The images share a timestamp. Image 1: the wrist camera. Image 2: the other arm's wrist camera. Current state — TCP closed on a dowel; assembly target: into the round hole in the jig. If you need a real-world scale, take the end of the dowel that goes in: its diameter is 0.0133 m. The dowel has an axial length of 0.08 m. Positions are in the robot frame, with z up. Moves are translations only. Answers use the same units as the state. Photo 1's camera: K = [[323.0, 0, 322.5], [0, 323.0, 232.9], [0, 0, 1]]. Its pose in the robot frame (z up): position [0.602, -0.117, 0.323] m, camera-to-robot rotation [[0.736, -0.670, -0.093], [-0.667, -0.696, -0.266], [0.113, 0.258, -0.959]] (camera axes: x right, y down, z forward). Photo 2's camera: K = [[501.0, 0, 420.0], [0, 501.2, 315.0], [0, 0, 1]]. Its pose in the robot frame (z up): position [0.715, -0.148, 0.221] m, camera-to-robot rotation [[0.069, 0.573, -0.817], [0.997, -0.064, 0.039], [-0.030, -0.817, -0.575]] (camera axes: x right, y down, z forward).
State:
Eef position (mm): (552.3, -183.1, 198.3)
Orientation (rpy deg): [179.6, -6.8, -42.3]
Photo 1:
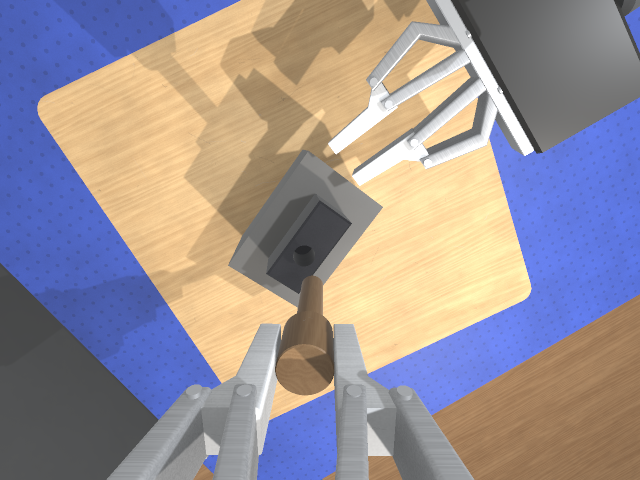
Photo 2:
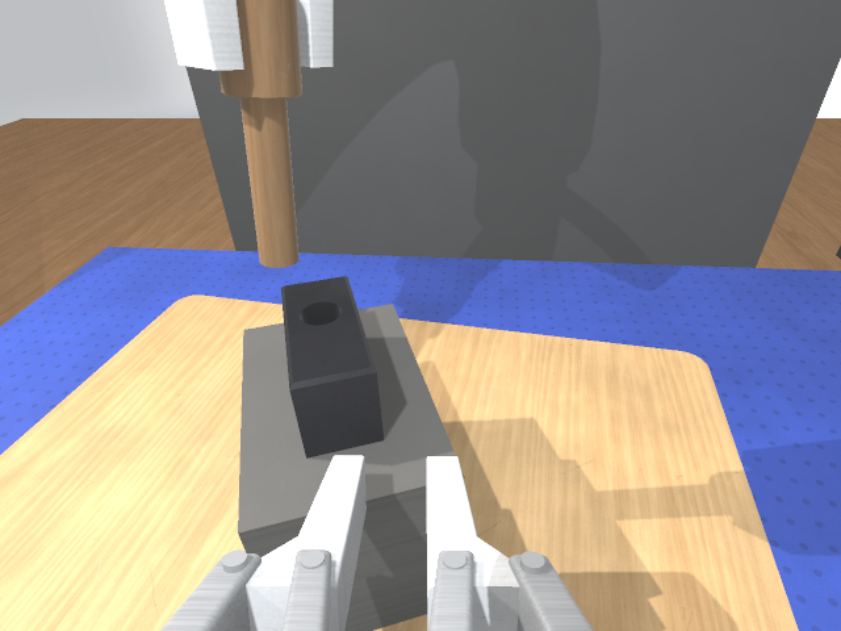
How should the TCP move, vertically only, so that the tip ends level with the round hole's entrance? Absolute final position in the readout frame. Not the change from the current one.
(552.3, -183.1, 178.7)
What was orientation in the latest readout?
[179.6, -6.8, -42.3]
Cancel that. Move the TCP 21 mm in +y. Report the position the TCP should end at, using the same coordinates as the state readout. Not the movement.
(552.3, -162.1, 198.3)
